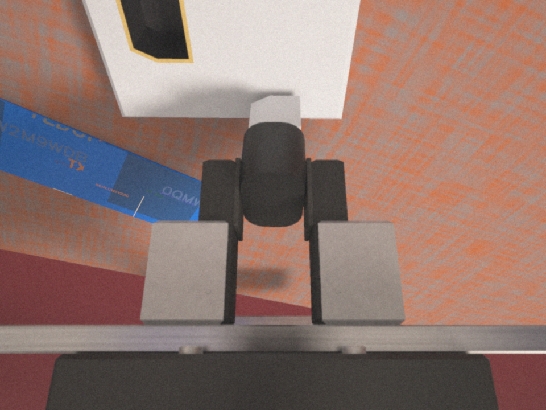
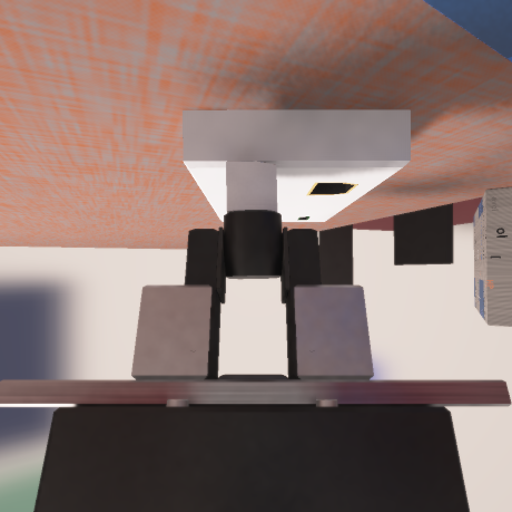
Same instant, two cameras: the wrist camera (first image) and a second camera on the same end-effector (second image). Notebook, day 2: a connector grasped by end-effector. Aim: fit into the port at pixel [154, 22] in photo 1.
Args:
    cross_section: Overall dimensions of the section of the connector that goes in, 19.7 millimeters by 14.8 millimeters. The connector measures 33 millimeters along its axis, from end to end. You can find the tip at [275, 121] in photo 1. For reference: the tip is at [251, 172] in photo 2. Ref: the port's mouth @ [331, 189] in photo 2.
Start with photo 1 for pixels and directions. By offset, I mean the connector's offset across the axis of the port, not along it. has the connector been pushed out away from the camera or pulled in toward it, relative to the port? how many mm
pushed out away from the camera, 19 mm
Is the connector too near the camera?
No
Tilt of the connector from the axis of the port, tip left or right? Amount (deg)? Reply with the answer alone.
0°
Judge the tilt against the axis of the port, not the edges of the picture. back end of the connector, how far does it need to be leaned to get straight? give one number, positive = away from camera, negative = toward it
-4°
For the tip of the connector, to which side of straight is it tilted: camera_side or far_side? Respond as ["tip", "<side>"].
["tip", "camera_side"]
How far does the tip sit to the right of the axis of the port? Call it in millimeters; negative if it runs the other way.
+39
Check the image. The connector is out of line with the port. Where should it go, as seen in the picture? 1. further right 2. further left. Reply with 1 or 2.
2
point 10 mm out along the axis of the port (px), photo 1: [145, 39]
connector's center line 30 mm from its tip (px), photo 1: [273, 192]
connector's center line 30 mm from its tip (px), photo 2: [253, 266]
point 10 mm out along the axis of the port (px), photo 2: [331, 213]
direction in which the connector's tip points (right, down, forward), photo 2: [-0.02, -1.00, 0.07]
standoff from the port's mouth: 2 mm
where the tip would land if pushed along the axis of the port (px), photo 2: [251, 167]
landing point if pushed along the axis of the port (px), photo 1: [275, 118]
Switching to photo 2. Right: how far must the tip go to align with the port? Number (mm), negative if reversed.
+28
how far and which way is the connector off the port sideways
28 mm left
